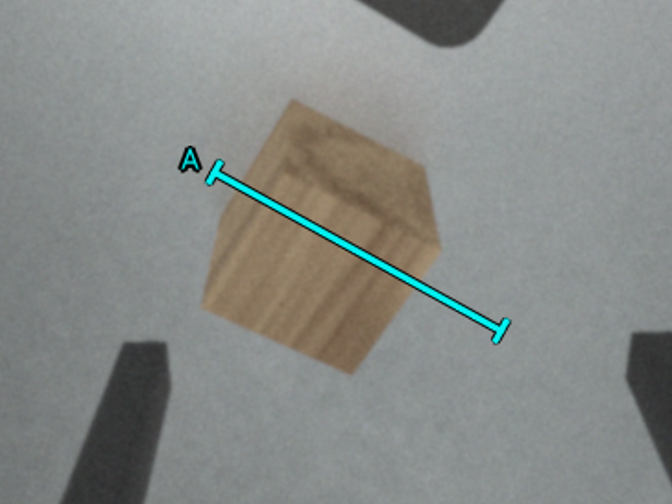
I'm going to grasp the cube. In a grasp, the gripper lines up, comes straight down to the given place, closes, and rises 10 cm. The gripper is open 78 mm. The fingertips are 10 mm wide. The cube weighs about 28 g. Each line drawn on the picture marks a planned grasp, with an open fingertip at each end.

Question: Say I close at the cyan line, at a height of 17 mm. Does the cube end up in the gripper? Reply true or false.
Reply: true
